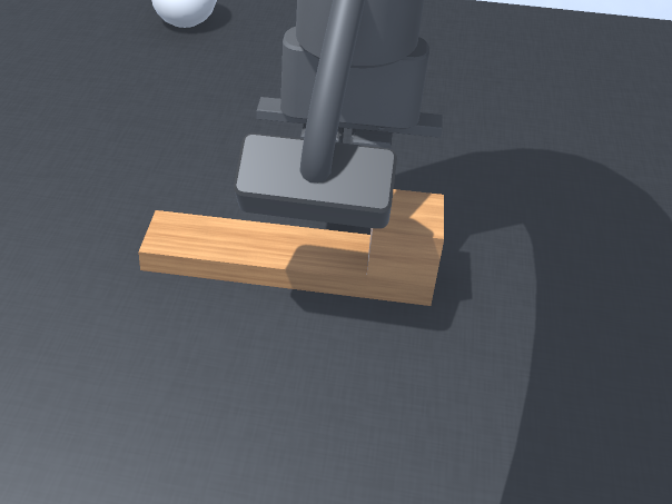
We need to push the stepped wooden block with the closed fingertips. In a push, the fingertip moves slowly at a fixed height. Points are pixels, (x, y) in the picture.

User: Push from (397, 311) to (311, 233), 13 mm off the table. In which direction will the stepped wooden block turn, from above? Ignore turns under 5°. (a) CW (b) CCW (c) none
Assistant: b
